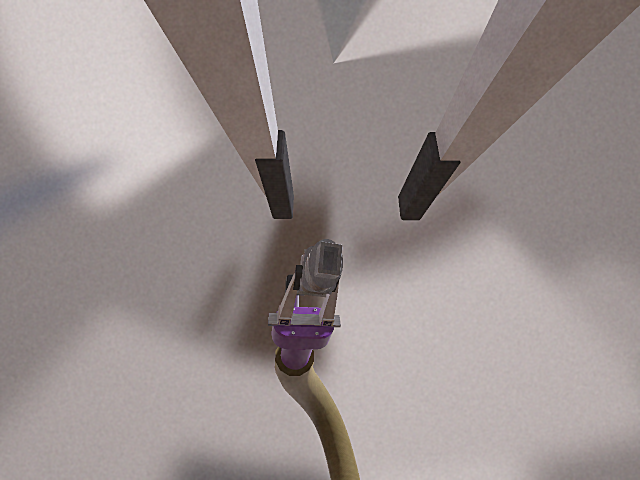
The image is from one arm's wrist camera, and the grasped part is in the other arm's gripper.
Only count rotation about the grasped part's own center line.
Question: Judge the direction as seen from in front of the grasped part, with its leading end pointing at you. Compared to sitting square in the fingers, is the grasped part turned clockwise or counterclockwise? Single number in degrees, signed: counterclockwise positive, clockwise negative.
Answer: -4

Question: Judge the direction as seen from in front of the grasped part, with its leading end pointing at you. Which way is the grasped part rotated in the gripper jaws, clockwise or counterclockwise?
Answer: clockwise

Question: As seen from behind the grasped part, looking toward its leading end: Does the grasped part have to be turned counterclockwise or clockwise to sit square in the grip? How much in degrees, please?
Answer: clockwise, 4°
